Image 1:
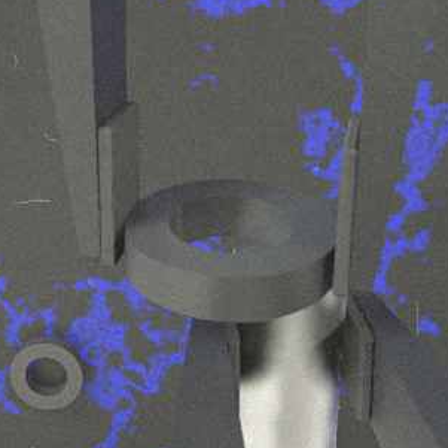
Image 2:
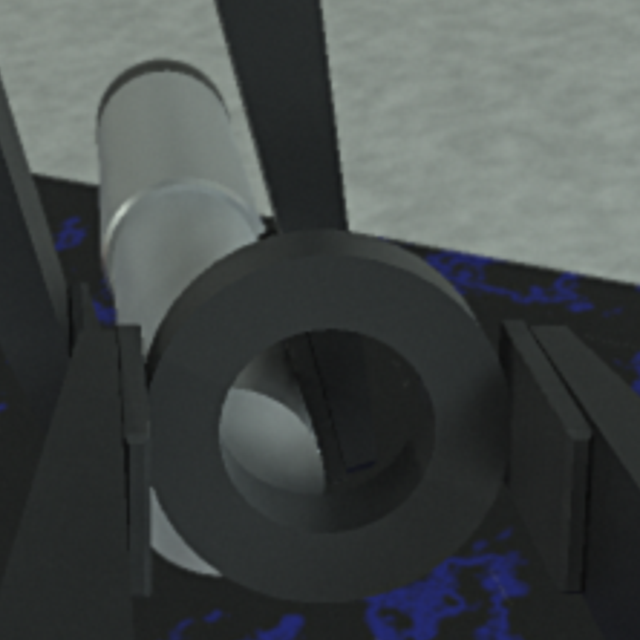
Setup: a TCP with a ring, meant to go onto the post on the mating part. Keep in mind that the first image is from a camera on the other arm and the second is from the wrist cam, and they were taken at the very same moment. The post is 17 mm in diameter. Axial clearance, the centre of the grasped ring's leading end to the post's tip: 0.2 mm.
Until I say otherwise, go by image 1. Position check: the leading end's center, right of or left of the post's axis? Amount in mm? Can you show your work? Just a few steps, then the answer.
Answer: Leading end at (230, 265), post at (291, 247)
Gap along the axis ≈ 0.2 mm
Pushed straight on, it lands at (230, 266)
Its miss has a component of 60.3 px left
Scale that way ≈ 6.94 px/mm
Offset = 60.3 / 6.94 = 8.7 mm
=> Left, 8.7 mm

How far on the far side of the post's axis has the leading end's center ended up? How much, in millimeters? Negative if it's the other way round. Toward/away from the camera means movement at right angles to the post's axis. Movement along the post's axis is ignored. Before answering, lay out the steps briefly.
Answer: Image 1: leading end at (230, 265), post at (291, 247)
Image 2: leading end at (316, 397), post at (224, 482)
Let g be the gap along the axis, d the offset away from image 1's camera, and s the offset to the right in image 1
s ≈ -8.7 mm
In image 1 it looks -3.1 mm out along the axis: 0.88 g + 0.48 d + 0.02 s = -3.1
In image 2 it looks -5.5 mm out along the axis: 0.45 g + 0.89 d - 0.02 s = -5.5
Solving: g = 0.2 mm, d = -6.5 mm
=> -6.5
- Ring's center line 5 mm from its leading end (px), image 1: (230, 233)
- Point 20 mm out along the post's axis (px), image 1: (297, 120)
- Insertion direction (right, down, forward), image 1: [0.01, 0.93, 0.36]
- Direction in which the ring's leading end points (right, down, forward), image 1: [0.01, 0.93, 0.36]
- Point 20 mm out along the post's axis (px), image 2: (246, 607)
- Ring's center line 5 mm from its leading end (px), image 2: (324, 423)
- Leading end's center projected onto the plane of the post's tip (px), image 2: (316, 396)

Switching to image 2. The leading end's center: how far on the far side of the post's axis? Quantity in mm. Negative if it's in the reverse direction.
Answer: -5.6
